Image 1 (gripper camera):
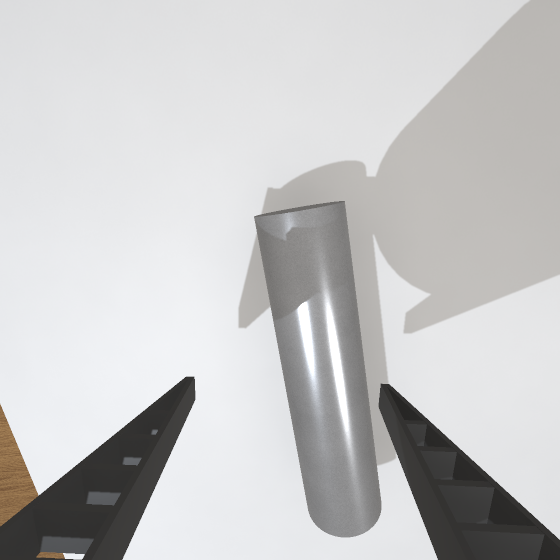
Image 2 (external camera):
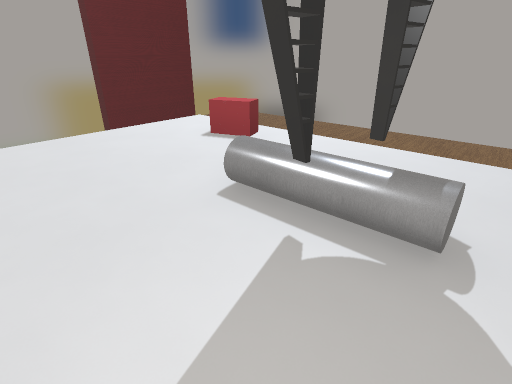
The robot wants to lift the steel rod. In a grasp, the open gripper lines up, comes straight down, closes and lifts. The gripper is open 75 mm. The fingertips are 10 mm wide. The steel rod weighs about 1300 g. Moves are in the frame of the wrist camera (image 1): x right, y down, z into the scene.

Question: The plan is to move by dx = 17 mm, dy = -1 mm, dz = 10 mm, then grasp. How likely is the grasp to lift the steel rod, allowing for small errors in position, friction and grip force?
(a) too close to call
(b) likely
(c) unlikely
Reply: c

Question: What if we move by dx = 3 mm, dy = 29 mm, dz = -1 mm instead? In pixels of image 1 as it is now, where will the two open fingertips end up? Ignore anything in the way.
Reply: (201, 459) and (387, 467)
